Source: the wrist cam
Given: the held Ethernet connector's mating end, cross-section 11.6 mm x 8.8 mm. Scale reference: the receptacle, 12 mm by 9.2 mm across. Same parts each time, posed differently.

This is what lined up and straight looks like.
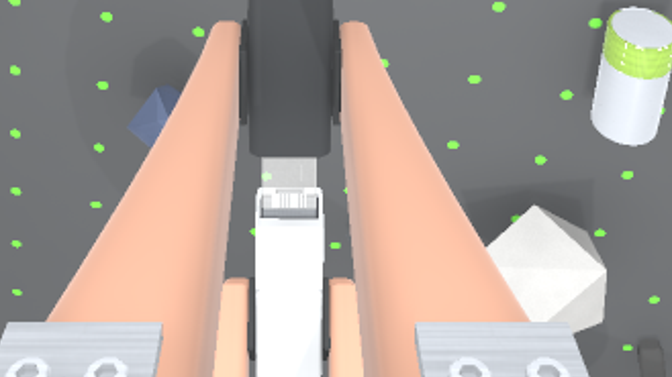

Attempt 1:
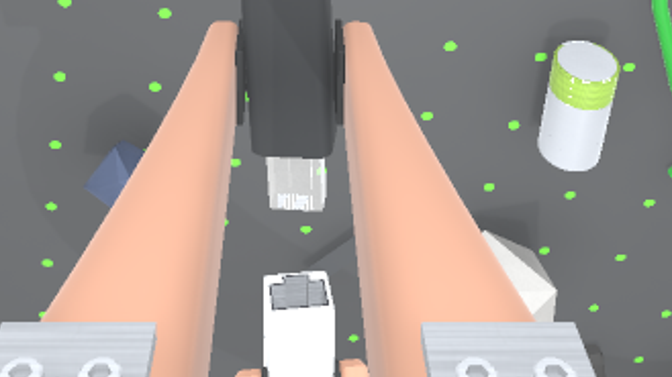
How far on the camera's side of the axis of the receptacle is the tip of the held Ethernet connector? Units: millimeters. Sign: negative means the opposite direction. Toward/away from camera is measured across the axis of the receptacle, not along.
-1.5

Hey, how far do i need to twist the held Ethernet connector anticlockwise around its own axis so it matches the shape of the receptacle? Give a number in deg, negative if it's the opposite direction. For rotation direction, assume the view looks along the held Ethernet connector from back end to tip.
16
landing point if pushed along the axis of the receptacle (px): x=297, y=289

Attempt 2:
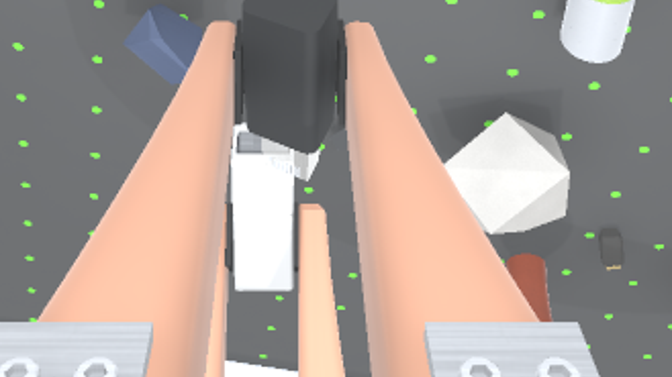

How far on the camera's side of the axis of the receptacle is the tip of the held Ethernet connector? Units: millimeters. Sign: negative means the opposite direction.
8.2

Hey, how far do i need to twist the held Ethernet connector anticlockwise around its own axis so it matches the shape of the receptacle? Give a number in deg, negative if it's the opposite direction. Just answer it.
25
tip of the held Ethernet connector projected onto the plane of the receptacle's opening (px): x=290, y=166

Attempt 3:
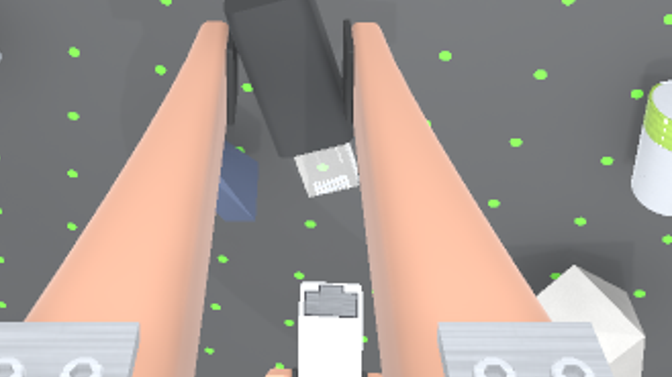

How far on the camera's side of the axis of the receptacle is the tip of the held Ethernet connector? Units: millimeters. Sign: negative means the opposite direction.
-0.1

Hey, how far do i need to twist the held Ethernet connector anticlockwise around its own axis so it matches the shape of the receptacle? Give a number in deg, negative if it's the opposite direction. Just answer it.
-3
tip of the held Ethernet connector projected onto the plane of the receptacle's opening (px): x=330, y=303

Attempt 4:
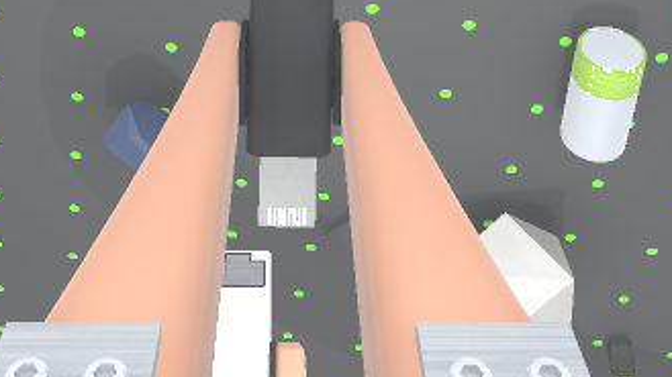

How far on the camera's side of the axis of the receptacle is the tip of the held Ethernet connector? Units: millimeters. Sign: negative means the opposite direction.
7.5

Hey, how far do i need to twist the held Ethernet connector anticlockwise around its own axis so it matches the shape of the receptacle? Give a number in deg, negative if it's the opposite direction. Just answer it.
0
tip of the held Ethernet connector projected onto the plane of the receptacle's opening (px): x=286, y=298

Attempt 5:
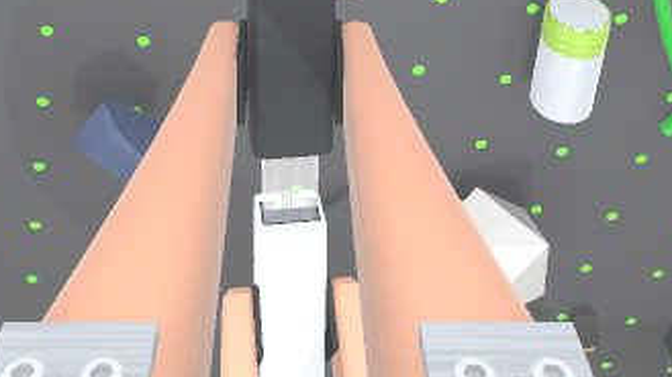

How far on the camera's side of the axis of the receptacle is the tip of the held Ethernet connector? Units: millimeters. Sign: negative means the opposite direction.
-0.1

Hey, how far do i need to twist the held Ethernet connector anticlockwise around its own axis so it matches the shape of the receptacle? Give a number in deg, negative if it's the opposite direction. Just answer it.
0
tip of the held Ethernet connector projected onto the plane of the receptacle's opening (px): x=289, y=210

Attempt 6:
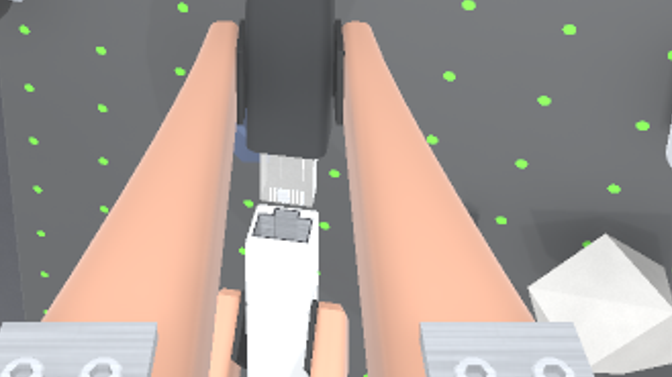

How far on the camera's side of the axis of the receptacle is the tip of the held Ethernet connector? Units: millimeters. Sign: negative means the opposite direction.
0.9

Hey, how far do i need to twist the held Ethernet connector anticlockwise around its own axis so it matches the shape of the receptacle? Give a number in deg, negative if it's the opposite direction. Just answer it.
0
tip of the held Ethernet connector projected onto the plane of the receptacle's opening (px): x=288, y=230

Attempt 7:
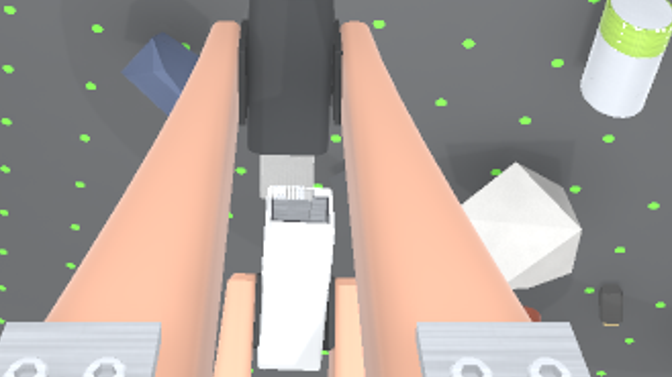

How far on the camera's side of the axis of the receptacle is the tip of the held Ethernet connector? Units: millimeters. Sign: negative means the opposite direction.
-3.4

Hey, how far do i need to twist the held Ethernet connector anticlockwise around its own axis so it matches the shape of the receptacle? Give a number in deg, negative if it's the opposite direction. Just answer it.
1
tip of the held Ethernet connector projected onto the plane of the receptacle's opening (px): x=286, y=196
